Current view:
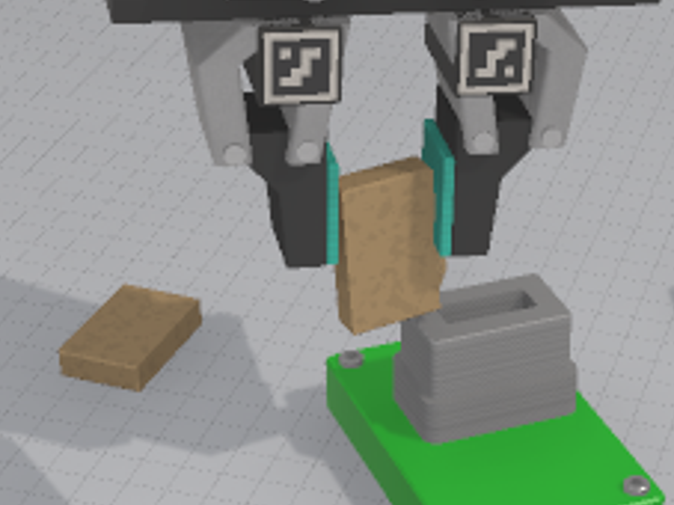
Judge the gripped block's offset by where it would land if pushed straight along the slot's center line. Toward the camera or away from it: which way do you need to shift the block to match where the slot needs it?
Away

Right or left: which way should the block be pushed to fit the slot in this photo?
It should be pushed to the right.

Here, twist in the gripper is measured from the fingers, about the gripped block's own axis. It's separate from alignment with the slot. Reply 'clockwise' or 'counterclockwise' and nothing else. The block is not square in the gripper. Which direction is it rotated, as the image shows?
counterclockwise

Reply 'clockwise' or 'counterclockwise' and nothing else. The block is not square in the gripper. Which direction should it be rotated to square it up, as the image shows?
clockwise

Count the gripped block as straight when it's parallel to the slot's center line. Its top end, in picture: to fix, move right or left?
right
